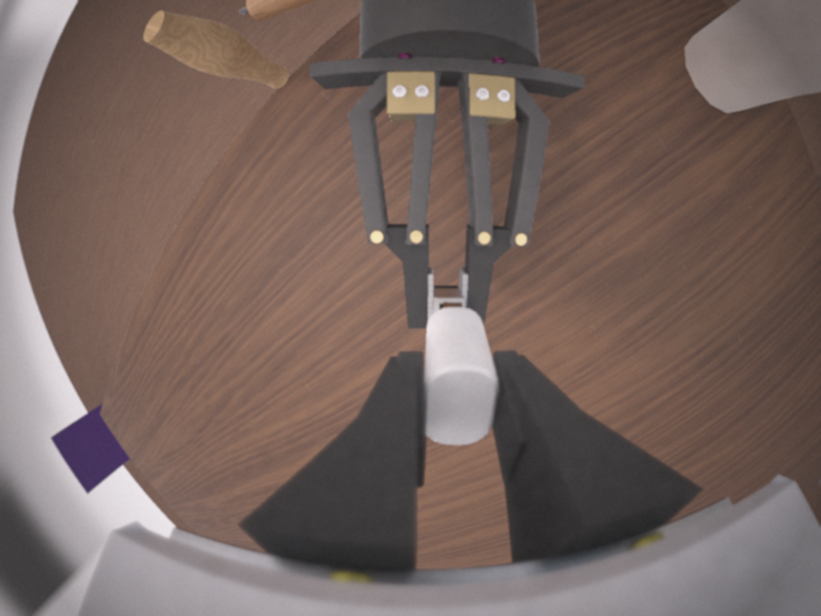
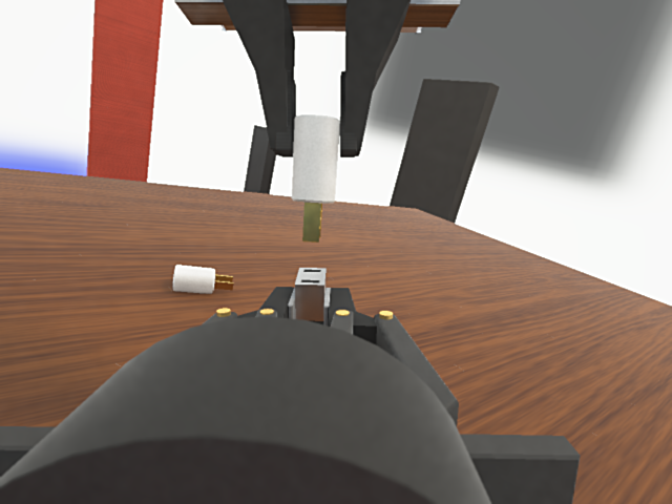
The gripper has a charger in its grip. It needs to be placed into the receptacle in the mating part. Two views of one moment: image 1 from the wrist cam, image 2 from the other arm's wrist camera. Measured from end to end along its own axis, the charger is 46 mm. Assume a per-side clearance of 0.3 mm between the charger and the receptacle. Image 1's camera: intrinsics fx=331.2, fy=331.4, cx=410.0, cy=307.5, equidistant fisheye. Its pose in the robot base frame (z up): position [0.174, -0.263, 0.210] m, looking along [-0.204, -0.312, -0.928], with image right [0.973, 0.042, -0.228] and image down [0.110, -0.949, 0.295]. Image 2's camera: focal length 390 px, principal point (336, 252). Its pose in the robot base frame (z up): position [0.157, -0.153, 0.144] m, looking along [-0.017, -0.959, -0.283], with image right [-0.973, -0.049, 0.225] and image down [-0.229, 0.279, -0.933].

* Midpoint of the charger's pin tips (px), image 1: (451, 320)
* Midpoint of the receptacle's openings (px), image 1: (448, 321)
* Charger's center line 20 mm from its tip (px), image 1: (454, 351)
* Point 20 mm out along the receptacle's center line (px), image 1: (453, 341)
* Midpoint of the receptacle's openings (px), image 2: (311, 275)
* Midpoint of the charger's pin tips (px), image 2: (311, 239)
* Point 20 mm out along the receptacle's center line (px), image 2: (311, 230)
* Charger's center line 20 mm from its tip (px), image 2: (314, 188)
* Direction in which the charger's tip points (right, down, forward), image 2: [-0.06, 0.98, 0.16]
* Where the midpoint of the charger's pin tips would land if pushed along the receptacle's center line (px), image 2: (312, 281)
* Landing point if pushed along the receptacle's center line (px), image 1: (447, 305)

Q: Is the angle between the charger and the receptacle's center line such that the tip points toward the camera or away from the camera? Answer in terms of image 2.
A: Toward

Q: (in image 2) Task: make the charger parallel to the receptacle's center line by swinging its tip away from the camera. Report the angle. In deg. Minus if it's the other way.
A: +8

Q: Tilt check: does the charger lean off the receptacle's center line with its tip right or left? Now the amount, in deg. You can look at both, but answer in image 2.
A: Left, 3°

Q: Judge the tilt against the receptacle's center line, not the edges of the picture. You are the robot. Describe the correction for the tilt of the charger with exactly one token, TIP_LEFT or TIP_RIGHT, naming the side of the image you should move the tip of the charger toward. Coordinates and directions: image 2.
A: TIP_RIGHT

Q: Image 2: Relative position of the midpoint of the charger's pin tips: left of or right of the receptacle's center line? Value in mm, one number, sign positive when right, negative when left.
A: +0.3

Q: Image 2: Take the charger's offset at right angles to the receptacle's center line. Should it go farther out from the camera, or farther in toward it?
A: Farther out from the camera, 6.8 mm.

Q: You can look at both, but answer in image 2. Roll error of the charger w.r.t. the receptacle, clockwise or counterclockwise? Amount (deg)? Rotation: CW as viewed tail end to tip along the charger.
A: 0°

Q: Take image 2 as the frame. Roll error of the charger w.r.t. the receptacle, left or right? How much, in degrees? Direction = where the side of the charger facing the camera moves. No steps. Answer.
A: 0°

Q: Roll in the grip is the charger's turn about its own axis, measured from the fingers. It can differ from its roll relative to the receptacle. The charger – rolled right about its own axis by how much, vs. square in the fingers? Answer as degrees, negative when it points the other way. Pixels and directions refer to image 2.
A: 0
